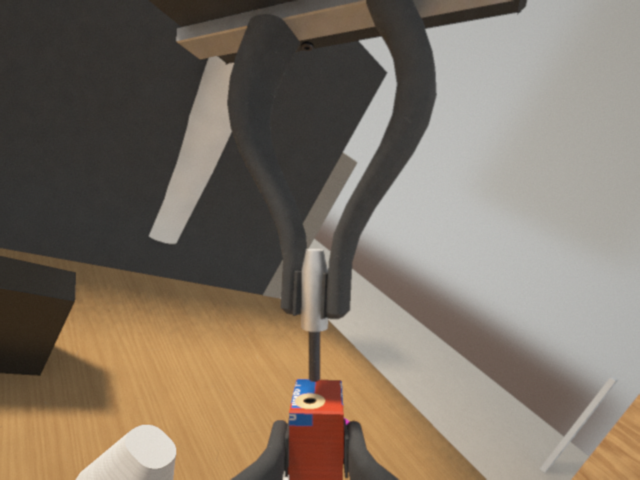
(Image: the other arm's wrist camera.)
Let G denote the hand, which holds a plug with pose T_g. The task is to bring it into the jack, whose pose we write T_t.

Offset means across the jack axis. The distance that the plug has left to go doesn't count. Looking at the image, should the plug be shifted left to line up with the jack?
Yes
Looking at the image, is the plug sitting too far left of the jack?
No
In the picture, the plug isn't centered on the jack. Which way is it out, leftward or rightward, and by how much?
Rightward, 1.5 mm
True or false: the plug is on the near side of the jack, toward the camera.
False
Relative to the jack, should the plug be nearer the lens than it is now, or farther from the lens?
Nearer
